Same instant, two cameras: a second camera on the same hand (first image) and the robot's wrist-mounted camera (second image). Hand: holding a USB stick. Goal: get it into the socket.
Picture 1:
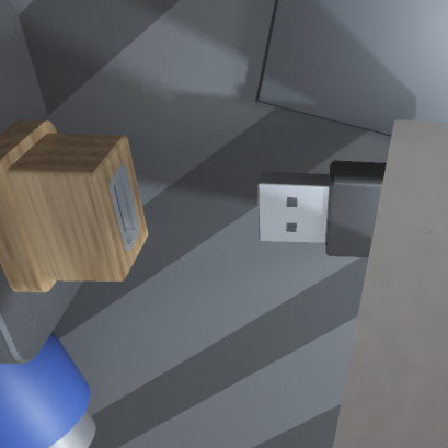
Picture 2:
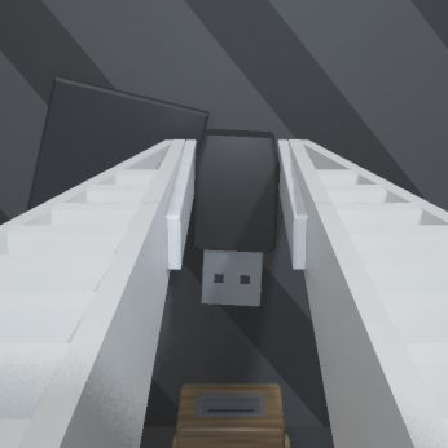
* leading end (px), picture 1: [259, 206]
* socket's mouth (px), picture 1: [125, 208]
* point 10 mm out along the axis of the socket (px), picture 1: [184, 209]
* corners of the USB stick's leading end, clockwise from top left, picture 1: [260, 170], [260, 227], [258, 241], [257, 183]
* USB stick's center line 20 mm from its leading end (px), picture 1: [372, 210]
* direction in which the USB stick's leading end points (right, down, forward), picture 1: [-0.99, -0.04, -0.11]
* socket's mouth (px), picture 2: [230, 404]
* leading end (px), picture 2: [230, 300]
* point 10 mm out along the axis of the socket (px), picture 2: [230, 360]
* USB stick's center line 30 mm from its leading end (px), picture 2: [237, 158]
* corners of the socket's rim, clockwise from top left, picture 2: [202, 397], [259, 397], [260, 412], [200, 412]
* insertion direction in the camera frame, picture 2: [0.00, 0.99, 0.15]
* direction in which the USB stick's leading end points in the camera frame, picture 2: [-0.05, 0.99, 0.10]
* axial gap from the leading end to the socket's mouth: 22 mm
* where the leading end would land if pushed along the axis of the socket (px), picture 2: [230, 399]
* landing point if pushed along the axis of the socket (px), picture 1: [128, 203]

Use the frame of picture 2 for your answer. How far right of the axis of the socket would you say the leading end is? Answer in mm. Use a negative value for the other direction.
0

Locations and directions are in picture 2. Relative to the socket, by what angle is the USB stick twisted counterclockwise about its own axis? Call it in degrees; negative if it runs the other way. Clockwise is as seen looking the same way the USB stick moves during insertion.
0

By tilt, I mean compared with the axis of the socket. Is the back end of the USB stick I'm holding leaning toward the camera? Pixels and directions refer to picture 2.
No.

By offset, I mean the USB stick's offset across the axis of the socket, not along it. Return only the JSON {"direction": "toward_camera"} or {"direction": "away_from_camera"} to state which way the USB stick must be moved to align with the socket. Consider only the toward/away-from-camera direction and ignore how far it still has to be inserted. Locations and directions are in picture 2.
{"direction": "toward_camera"}

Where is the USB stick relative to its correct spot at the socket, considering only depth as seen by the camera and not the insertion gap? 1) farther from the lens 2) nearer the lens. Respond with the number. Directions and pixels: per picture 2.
1

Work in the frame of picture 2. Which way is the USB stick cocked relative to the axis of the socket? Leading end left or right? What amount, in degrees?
left, 3°

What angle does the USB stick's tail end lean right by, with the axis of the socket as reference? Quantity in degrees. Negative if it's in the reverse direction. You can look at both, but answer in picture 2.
3
